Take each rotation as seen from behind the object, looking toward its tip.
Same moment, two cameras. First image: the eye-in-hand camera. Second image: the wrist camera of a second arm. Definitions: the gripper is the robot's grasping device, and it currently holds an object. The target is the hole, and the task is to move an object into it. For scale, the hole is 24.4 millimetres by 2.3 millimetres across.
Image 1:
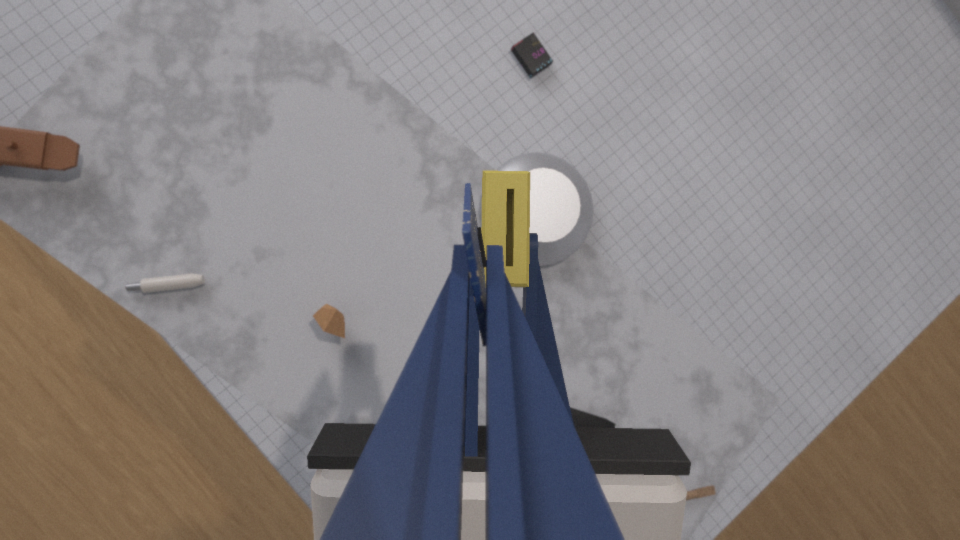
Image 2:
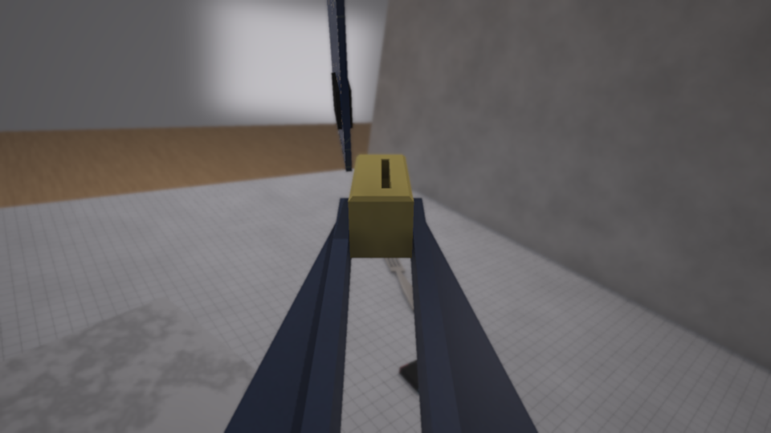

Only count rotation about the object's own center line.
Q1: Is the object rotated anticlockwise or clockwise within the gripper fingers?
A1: Anticlockwise
